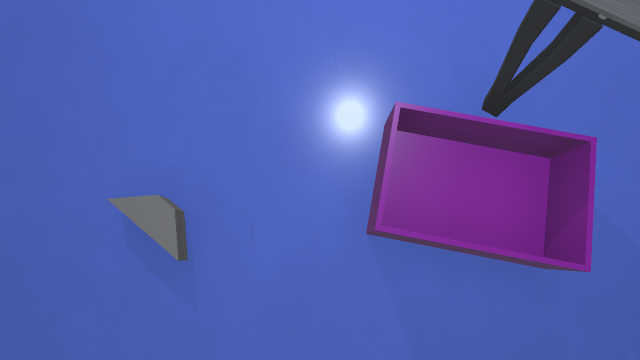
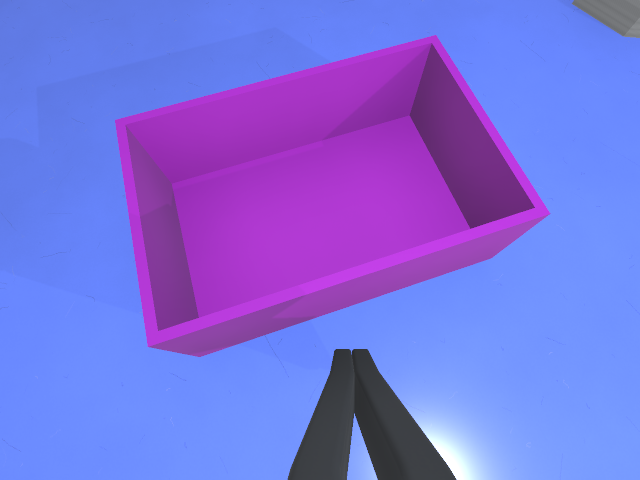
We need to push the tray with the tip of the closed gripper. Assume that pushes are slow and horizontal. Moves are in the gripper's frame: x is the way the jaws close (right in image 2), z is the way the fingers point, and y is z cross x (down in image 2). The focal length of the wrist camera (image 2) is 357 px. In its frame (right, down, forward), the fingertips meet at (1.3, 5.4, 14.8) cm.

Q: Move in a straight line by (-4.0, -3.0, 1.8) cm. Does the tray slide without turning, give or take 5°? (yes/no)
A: no

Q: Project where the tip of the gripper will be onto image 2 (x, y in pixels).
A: (260, 288)

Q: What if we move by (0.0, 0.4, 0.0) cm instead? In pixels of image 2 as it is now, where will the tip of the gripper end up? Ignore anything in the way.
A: (351, 379)

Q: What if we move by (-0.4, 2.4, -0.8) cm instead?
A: (342, 437)
